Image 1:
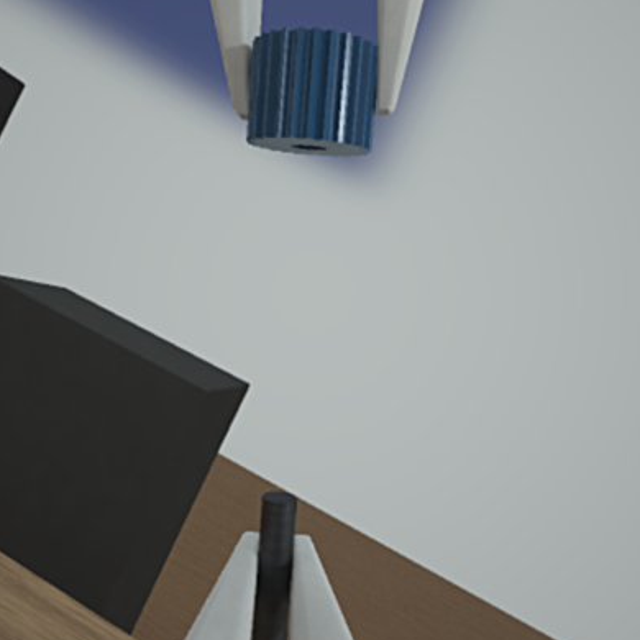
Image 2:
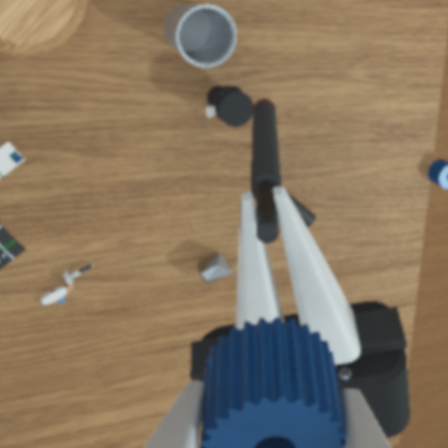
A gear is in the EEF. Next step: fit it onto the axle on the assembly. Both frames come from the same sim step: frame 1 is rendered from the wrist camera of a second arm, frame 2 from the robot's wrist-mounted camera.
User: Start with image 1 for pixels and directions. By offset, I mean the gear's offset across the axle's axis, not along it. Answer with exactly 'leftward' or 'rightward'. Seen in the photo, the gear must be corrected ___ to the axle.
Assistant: leftward
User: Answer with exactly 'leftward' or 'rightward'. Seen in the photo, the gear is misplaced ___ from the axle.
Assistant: rightward
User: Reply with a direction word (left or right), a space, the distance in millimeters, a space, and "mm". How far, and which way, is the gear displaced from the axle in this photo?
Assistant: right 0.8 mm
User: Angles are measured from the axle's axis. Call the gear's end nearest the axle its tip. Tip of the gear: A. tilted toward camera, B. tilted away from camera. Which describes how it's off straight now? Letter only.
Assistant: B
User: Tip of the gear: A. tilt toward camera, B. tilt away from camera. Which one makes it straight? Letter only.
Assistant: A
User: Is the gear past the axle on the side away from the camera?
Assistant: Yes
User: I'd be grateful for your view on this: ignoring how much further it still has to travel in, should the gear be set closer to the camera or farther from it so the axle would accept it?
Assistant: closer
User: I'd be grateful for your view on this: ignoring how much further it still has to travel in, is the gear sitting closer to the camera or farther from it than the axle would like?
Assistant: farther
